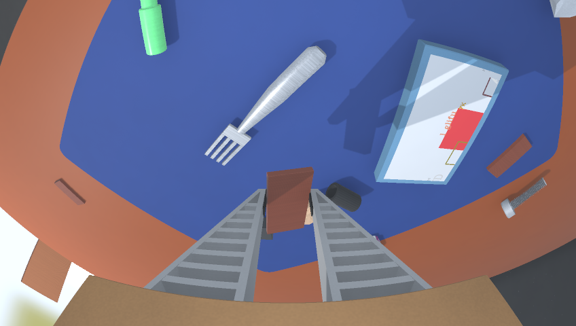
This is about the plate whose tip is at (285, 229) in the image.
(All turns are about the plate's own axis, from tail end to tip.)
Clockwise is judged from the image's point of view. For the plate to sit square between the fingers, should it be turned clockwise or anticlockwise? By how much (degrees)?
clockwise, 15 deg
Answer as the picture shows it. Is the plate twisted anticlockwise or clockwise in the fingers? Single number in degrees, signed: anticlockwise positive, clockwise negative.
15
